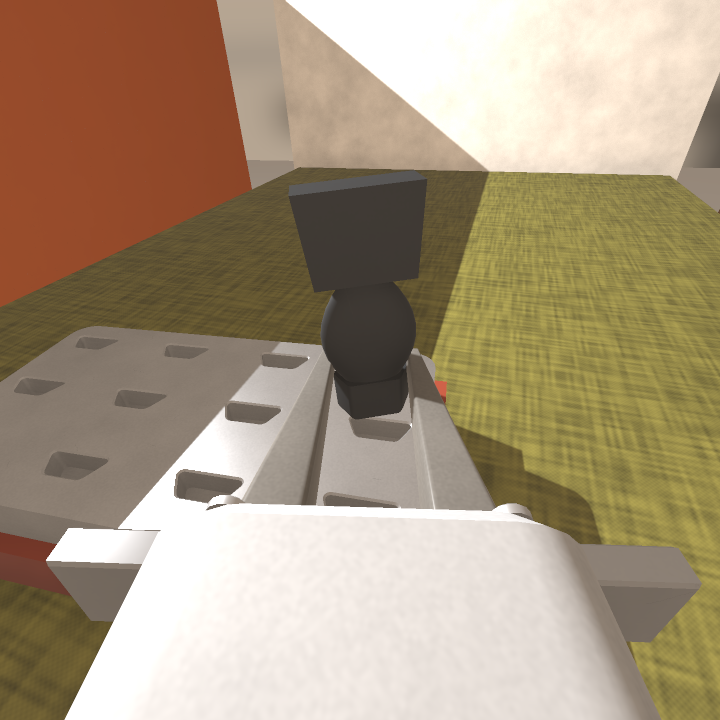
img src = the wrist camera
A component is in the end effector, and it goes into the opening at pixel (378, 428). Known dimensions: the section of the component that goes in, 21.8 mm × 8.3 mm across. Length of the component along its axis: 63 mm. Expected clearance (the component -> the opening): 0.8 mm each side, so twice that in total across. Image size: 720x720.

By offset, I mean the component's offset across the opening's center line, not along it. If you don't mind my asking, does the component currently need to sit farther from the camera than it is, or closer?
farther
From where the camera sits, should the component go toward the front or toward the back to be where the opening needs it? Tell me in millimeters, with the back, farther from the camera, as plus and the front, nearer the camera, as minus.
+18.1 mm
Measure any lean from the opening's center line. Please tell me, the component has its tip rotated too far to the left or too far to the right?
Too far to the right.
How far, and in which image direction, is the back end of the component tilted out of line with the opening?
3° to the left
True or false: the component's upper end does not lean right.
true
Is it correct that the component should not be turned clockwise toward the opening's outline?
No
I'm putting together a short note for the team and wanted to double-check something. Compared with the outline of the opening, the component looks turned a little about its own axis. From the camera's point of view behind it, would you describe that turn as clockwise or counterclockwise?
Counterclockwise
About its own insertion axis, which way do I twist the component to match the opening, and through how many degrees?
Clockwise, through 20 degrees.
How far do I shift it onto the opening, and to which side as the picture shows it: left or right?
1.0 mm to the right
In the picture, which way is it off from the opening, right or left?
left
